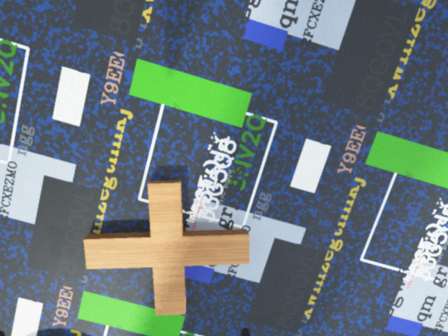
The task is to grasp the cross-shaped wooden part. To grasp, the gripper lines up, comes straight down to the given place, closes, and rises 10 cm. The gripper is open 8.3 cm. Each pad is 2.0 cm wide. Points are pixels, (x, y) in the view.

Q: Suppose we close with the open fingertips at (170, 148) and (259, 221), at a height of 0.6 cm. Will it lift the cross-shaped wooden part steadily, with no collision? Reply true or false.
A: false
